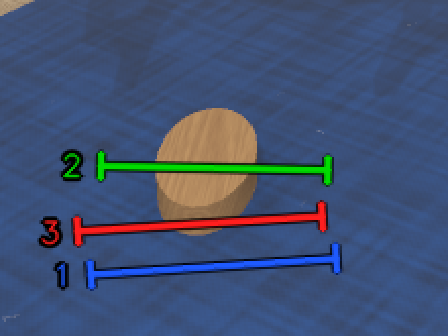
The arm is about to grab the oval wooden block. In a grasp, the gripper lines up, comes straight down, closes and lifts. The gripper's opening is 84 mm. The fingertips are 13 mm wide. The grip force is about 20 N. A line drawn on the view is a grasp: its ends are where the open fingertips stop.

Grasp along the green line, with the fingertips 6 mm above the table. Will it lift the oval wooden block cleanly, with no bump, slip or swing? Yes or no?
Yes
